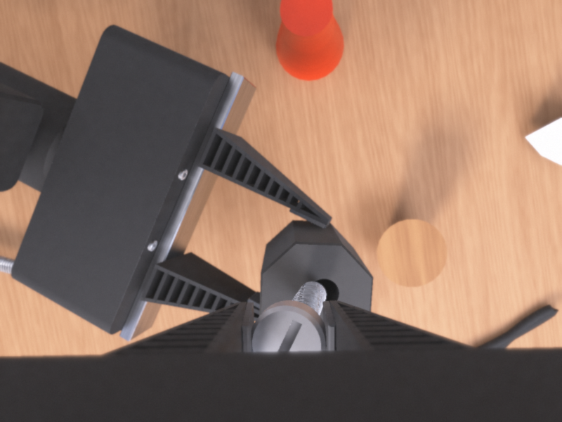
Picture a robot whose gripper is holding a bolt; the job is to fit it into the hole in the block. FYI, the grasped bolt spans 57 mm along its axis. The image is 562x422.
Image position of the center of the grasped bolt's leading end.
[312, 294]
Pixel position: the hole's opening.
[324, 293]
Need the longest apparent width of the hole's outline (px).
30 px
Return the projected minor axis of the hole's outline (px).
29 px
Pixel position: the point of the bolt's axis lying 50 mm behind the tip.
[290, 336]
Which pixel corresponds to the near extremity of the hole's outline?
[320, 279]
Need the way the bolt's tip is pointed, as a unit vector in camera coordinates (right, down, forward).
[0.18, -0.04, 0.98]
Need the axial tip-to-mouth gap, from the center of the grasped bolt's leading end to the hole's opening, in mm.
3.3 mm
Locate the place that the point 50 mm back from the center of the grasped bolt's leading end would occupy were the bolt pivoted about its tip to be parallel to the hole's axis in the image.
[324, 356]
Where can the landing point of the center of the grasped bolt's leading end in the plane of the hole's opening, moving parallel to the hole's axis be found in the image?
[312, 291]
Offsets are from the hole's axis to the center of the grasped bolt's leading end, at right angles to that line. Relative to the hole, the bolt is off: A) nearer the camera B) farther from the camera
A
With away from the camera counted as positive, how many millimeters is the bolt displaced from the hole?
-1.7 mm
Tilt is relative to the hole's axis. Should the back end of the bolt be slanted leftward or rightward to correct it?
It should be slanted rightward.
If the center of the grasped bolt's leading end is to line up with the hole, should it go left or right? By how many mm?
Right, 4.1 mm
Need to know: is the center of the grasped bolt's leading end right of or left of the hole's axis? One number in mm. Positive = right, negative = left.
-4.1
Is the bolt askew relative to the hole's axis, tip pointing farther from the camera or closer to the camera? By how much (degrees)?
Farther, 7.7°
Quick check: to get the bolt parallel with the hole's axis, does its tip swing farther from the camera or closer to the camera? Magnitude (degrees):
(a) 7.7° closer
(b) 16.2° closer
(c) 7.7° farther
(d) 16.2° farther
a
